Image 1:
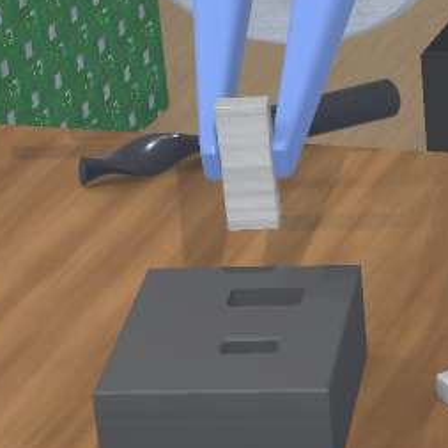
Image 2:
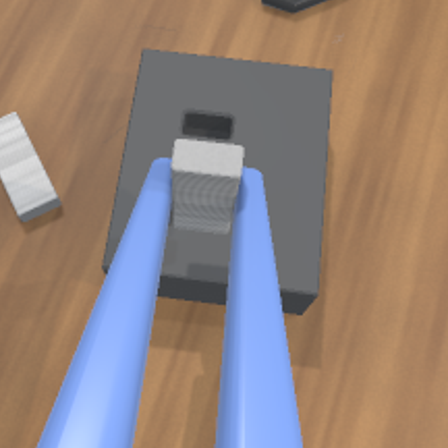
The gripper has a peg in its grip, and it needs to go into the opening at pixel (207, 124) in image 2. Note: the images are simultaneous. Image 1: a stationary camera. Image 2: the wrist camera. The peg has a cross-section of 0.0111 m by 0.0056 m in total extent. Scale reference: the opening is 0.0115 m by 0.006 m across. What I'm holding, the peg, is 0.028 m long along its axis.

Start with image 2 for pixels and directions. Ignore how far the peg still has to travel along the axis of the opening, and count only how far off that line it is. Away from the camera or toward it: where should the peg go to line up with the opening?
Away from it
